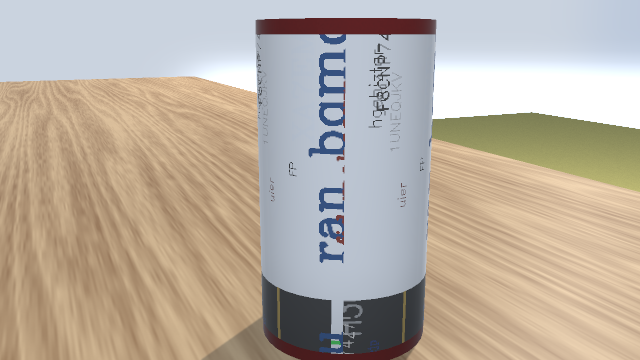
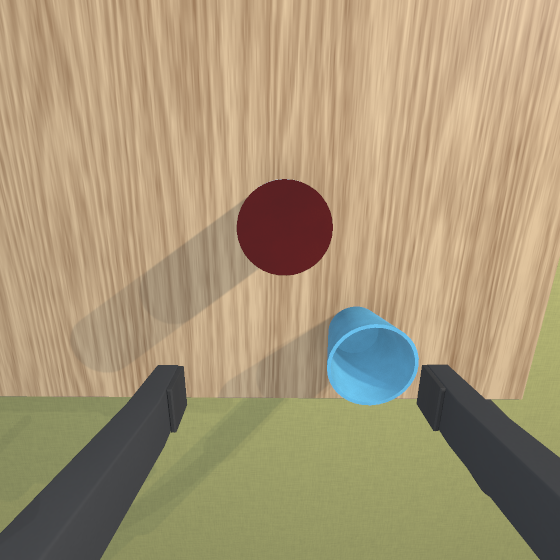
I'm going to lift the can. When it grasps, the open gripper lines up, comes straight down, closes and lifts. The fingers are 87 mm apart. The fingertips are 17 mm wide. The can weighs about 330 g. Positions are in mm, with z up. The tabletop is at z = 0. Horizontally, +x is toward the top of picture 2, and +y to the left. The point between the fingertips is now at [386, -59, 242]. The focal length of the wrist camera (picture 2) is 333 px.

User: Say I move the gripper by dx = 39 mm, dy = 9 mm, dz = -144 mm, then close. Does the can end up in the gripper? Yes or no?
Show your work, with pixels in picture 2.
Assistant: Open fingertips: [218, 227] and [334, 227]
Their height above the table: 98 mm
Way in: clear.
The fingers overlap it by 24 mm from their tips.
Width at the pads: 65 mm
Once gripped, the pads press on it head-on.
Weight: about 330 g
Center of mass: [283, 219], 2 mm horizontally from the middle of where it's gripped
The pads can hold that.
Answer: Yes
